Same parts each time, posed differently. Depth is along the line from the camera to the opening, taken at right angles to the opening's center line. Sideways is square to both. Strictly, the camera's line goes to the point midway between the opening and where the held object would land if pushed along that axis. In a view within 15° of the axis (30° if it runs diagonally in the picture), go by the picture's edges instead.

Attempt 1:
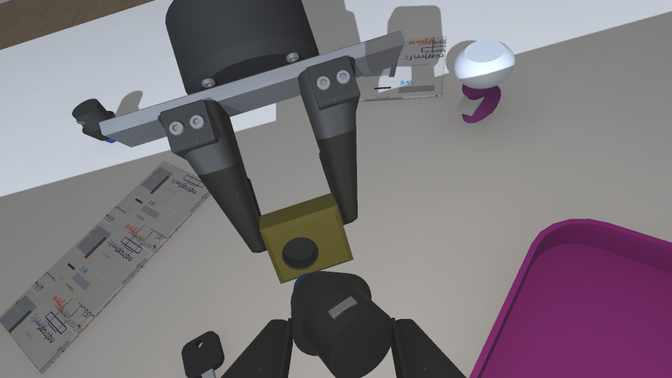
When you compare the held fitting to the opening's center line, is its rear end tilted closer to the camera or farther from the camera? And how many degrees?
Farther, 2.7°
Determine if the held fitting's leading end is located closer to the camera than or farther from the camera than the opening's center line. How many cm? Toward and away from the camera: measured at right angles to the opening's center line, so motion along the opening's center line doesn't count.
Farther, 0.2 cm
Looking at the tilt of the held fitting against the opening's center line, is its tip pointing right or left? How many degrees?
Left, 21.5°
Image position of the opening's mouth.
(300, 253)
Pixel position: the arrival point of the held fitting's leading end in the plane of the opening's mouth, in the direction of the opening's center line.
(300, 258)

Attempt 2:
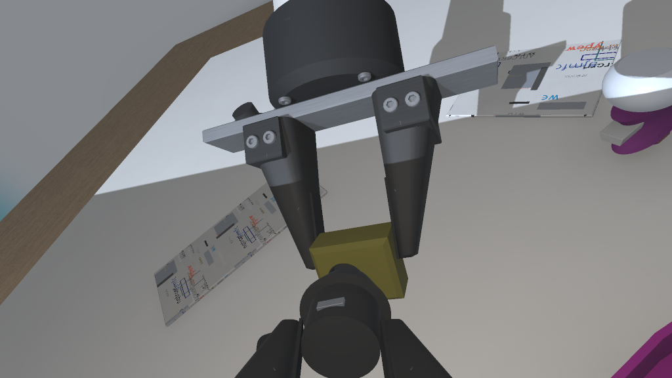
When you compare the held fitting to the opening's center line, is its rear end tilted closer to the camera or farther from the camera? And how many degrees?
Closer, 3.4°
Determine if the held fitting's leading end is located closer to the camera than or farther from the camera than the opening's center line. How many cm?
Closer, 0.5 cm
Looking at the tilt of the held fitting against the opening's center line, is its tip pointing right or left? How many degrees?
Left, 8.9°
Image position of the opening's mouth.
(346, 280)
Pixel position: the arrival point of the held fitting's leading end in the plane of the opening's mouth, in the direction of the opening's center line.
(353, 270)

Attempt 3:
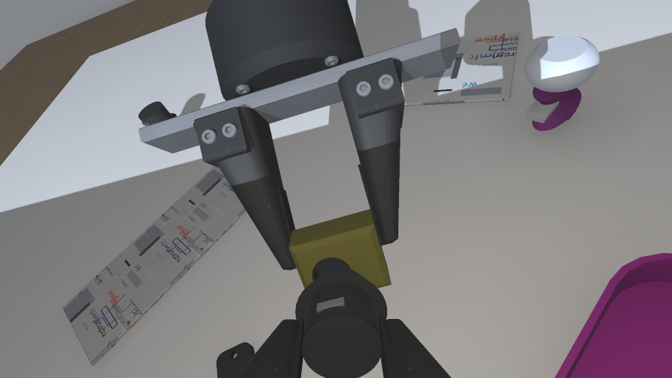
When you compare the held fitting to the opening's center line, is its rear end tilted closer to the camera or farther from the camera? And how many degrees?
0.0°
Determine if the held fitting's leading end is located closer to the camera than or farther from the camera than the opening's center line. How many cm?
Farther, 0.1 cm
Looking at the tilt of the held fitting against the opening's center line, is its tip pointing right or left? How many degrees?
0.0°
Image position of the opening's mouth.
(332, 275)
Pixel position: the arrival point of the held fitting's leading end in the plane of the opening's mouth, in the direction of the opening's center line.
(340, 278)

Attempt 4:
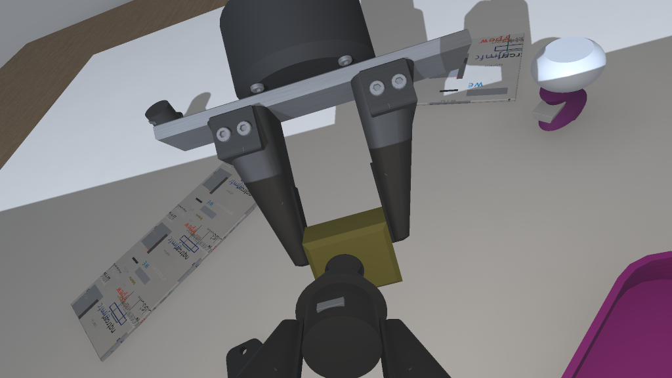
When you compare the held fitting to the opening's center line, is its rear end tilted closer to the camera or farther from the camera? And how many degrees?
0.0°
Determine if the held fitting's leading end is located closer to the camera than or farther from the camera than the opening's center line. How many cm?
Farther, 0.1 cm
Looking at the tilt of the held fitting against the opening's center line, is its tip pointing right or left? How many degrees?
0.0°
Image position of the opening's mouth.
(344, 271)
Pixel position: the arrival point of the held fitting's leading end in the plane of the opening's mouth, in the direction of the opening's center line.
(340, 275)

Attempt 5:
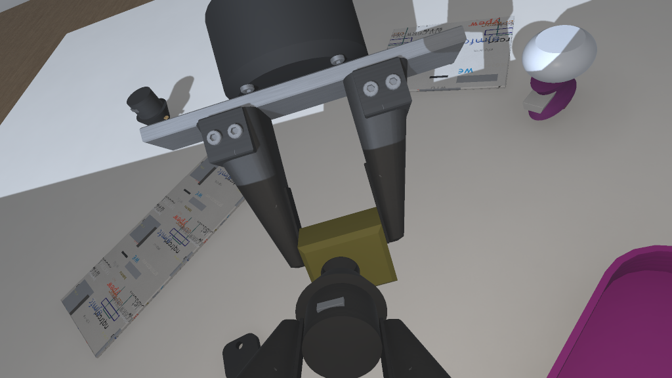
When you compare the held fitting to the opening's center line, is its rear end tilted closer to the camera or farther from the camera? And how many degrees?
Closer, 3.8°
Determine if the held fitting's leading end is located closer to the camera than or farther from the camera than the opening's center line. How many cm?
0.0 cm
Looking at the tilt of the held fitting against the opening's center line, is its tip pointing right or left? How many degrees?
Right, 2.0°
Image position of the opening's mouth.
(340, 273)
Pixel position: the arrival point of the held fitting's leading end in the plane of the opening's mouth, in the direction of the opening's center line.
(340, 273)

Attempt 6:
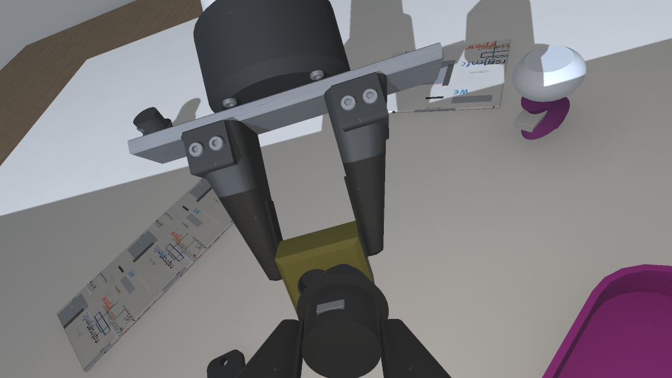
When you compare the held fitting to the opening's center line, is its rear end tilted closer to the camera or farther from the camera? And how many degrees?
Farther, 4.2°
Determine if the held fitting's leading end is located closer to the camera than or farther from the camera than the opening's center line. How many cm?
Closer, 0.6 cm
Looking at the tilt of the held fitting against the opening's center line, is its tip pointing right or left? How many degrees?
Right, 2.0°
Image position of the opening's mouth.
(317, 286)
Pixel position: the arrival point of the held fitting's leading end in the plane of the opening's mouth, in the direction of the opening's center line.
(343, 273)

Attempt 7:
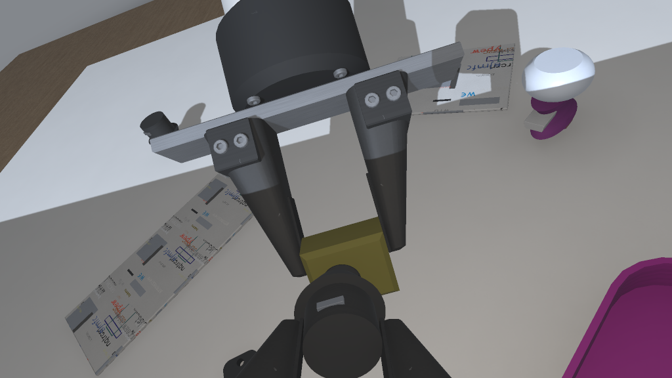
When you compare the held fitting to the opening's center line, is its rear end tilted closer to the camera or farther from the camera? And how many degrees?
Closer, 1.5°
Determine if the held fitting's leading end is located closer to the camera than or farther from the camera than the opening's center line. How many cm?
Closer, 0.1 cm
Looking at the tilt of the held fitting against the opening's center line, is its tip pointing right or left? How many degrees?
Left, 1.3°
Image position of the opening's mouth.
(341, 281)
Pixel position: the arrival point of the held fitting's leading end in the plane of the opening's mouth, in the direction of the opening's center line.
(337, 279)

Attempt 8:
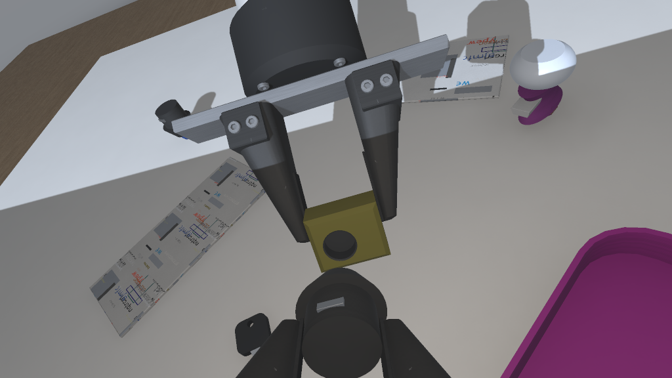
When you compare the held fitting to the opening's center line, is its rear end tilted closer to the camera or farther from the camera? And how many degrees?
0.0°
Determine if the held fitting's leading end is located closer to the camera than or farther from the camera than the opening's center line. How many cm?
0.0 cm
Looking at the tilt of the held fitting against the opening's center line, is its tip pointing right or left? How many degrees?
0.0°
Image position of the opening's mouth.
(340, 245)
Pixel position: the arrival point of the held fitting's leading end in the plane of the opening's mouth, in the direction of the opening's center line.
(340, 245)
